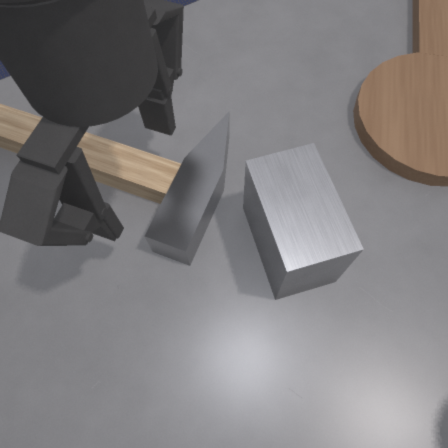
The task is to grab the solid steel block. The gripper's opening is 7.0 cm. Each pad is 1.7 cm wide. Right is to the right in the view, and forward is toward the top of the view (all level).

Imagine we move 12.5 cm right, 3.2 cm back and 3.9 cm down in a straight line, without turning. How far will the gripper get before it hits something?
About 4.8 cm
